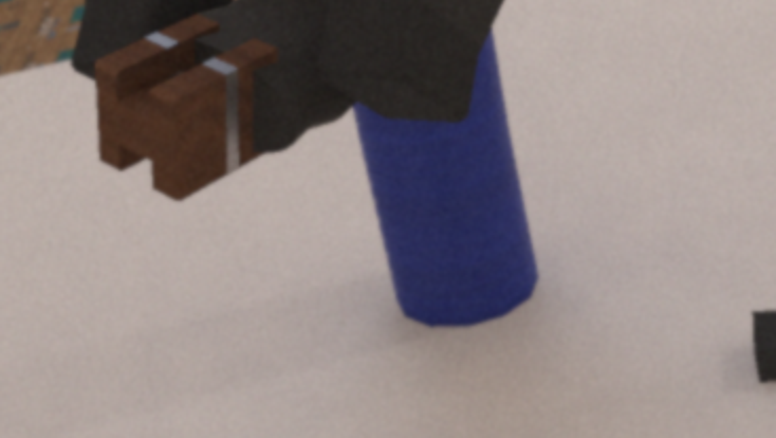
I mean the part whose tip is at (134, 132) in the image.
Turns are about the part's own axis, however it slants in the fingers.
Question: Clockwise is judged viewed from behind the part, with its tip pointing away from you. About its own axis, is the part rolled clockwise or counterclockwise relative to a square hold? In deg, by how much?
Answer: counterclockwise, 15°
